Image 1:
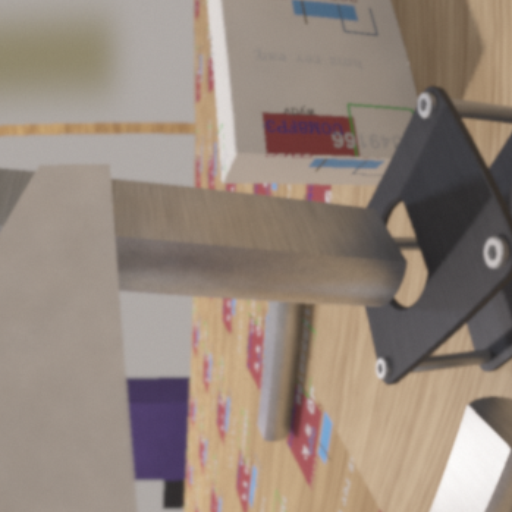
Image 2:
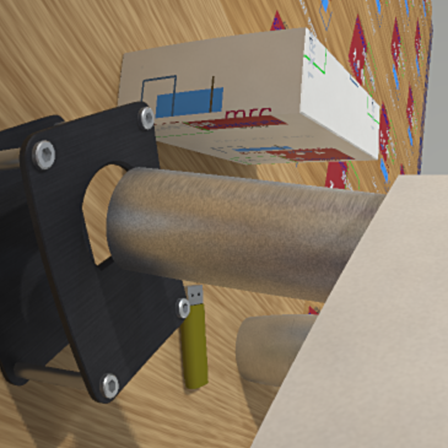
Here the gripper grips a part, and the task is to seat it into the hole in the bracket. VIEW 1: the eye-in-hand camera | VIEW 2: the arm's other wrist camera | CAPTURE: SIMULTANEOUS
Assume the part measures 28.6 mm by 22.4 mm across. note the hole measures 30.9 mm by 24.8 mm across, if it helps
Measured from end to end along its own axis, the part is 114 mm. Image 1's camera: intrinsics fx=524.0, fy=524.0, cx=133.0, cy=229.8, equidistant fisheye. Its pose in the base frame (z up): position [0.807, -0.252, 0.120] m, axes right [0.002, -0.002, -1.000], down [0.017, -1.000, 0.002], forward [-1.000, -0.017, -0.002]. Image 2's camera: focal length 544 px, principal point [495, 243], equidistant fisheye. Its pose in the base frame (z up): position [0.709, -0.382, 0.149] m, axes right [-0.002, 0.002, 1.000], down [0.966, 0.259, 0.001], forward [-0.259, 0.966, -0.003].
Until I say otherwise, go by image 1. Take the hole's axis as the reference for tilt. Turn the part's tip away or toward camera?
toward

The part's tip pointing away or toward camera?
away

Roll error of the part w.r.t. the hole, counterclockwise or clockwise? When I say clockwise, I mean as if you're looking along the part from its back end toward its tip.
counterclockwise

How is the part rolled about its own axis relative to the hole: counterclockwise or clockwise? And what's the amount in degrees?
counterclockwise, 16 deg
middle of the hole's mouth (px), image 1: [399, 253]
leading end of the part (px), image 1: [379, 256]
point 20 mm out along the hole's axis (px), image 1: [338, 254]
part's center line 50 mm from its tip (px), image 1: [212, 241]
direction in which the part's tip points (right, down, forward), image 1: [0.99, 0.09, 0.11]
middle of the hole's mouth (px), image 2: [119, 218]
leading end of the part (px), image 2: [135, 219]
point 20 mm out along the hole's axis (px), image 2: [173, 217]
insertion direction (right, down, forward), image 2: [-1.00, 0.00, 0.00]
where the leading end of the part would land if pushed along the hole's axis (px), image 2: [117, 219]
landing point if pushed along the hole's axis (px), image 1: [400, 255]
